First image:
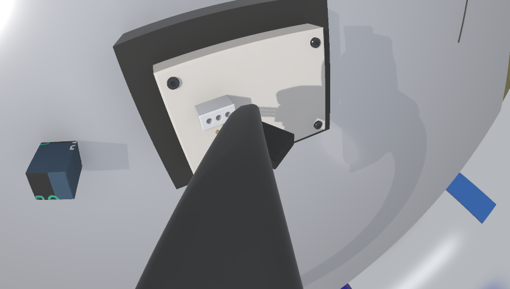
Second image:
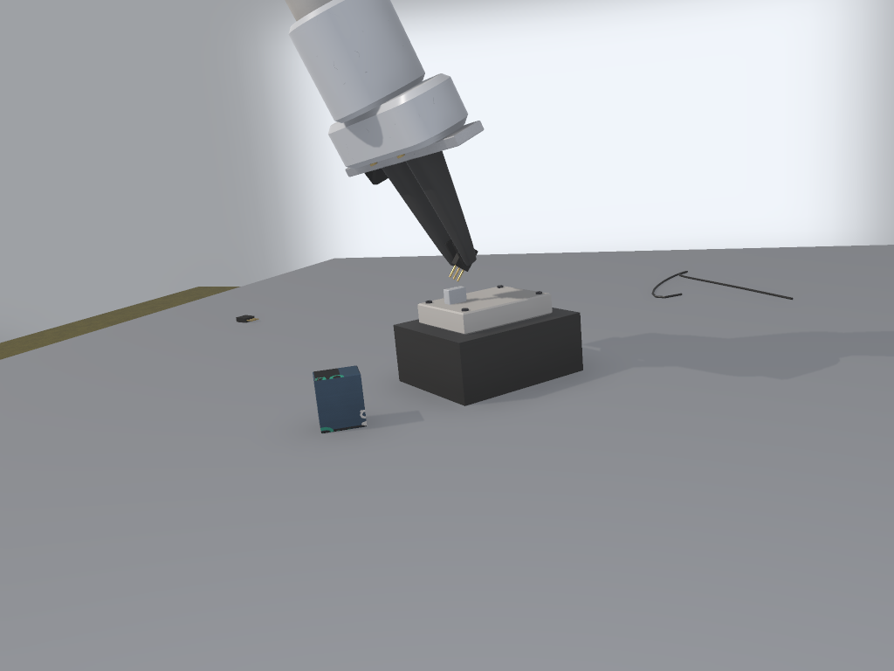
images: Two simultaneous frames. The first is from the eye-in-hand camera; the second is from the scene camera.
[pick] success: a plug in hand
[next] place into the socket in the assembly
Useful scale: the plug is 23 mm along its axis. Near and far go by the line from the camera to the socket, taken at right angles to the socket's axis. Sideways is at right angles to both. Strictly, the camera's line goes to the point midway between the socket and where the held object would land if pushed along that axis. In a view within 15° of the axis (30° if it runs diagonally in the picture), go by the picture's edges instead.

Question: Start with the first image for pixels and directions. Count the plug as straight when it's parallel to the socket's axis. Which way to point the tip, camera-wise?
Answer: Away from the camera.
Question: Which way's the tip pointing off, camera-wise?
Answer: Toward the camera.
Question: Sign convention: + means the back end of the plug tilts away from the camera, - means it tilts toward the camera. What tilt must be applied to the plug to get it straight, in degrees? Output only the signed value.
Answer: -17.8
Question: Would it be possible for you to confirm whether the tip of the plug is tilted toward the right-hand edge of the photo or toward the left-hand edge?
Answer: It is tilted toward the left-hand edge.
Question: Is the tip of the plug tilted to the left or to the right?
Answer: The tip is tilted to the left.
